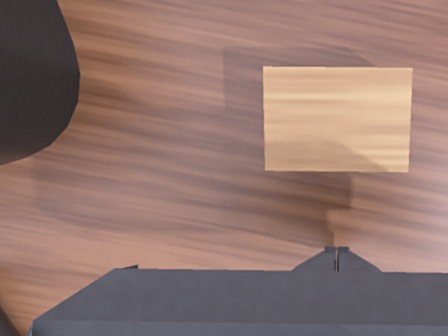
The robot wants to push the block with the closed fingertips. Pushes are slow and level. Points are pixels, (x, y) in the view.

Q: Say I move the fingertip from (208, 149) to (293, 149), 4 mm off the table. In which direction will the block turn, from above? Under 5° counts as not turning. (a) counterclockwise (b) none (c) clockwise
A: a
